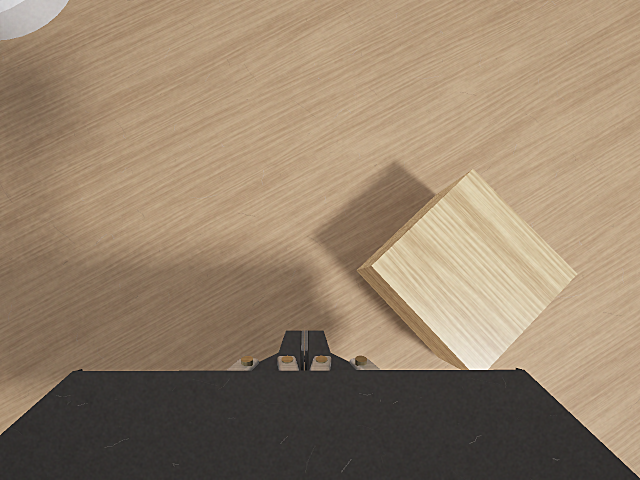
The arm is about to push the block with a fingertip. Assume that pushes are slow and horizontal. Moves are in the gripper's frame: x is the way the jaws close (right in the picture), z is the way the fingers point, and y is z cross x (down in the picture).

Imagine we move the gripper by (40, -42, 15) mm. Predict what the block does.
It slides, and turns clockwise by about 20° (seen from above).

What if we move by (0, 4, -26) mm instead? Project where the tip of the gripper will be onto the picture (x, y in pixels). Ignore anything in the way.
(304, 389)
